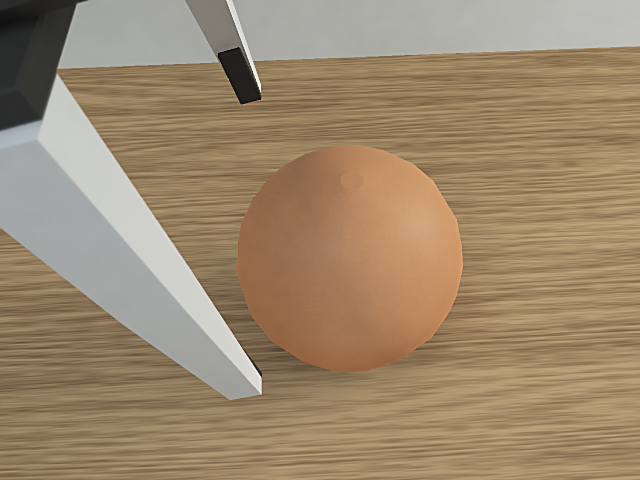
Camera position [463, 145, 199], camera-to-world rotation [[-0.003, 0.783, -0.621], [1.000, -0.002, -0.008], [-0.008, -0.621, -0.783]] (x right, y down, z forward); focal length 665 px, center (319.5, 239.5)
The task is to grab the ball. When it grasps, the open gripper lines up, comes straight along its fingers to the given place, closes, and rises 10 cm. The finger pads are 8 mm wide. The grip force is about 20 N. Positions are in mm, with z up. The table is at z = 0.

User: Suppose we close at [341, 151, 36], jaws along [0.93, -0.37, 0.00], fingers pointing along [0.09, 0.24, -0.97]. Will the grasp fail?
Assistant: No.
